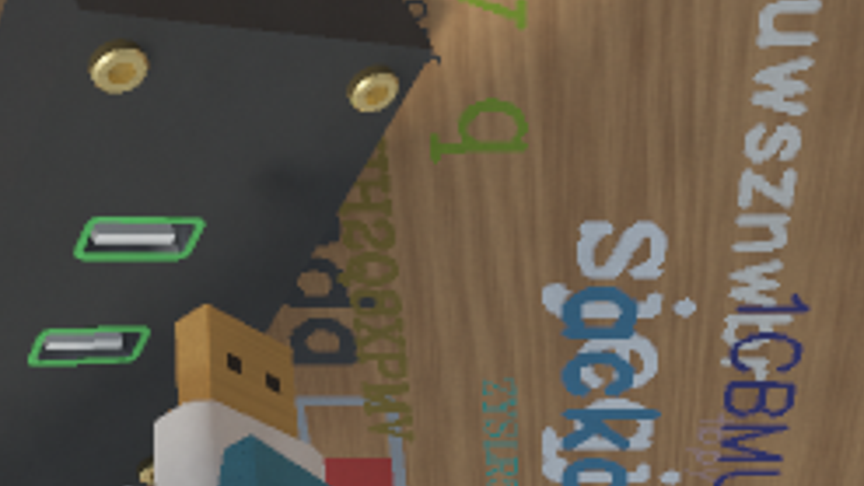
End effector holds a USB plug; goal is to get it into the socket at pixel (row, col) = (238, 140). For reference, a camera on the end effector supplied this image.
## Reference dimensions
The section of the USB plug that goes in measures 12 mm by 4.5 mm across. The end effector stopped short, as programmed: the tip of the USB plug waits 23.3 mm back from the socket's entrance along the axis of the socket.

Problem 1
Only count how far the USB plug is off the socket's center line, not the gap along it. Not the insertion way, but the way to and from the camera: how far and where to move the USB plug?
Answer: 10 mm farther from the camera
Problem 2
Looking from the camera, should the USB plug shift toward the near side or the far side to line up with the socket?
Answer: Far side
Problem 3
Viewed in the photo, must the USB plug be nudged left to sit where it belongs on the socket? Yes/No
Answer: Yes
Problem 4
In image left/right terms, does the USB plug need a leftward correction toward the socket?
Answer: Yes
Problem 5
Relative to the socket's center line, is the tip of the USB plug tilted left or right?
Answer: right
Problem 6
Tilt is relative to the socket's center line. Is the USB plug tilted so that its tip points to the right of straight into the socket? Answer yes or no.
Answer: yes
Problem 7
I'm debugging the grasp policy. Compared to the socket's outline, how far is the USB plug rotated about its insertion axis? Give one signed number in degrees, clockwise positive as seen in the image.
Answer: 21.6°
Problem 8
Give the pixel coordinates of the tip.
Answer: x=234, y=334
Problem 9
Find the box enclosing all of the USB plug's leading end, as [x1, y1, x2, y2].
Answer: [173, 301, 292, 365]
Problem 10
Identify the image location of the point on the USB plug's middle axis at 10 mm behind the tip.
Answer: x=239, y=421
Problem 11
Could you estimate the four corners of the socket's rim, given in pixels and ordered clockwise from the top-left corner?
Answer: x=95, y=222, x=197, y=223, x=182, y=253, x=81, y=253
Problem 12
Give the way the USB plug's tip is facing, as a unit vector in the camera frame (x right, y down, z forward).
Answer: [-0.11, -0.86, 0.50]
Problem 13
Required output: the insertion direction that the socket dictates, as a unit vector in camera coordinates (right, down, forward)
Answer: [-0.40, -0.80, 0.45]
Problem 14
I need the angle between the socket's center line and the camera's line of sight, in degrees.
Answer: 52.3 degrees
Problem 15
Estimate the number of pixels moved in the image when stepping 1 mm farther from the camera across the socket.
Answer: 5.6
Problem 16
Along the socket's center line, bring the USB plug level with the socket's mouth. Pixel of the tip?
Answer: x=158, y=165
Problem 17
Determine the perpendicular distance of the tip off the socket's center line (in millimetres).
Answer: 11 mm
